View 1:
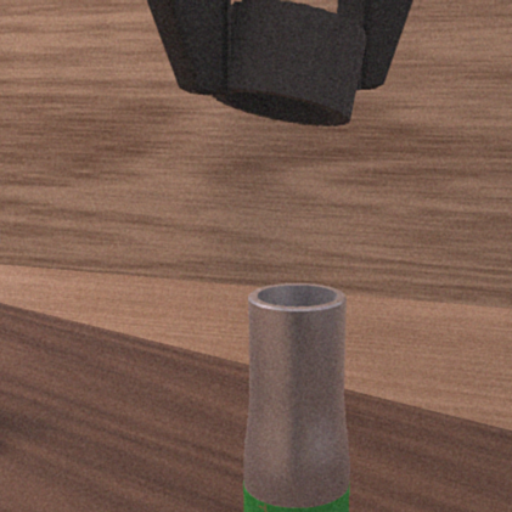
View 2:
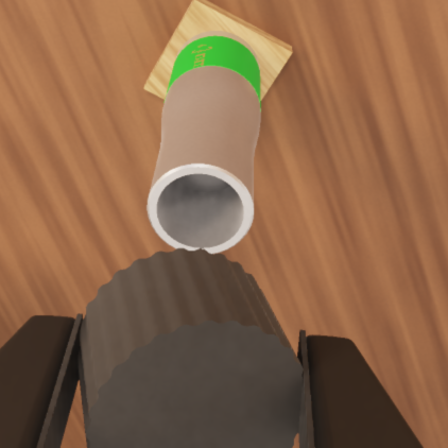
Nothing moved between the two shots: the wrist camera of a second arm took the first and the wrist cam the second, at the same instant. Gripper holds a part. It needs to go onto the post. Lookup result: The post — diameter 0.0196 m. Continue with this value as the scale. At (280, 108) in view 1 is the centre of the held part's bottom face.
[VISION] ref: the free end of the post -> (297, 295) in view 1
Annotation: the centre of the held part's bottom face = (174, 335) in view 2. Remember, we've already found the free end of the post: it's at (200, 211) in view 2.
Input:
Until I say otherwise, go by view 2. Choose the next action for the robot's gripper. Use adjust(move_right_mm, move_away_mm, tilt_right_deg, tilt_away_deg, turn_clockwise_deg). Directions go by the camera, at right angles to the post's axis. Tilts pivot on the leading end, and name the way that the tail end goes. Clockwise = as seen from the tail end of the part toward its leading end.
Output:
adjust(1.5, 4.1, -16, 7, 0)
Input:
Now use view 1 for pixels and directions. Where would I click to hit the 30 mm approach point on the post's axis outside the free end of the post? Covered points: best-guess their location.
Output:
(297, 140)
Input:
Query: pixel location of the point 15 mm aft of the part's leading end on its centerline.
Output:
(295, 27)
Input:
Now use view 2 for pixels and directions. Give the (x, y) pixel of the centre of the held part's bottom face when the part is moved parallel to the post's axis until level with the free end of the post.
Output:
(194, 191)
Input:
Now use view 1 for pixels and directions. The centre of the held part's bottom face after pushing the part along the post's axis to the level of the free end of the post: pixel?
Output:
(280, 291)
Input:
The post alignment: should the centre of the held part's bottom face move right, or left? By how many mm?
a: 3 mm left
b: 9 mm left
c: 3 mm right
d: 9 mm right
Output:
c
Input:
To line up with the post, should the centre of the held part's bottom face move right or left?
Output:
Right
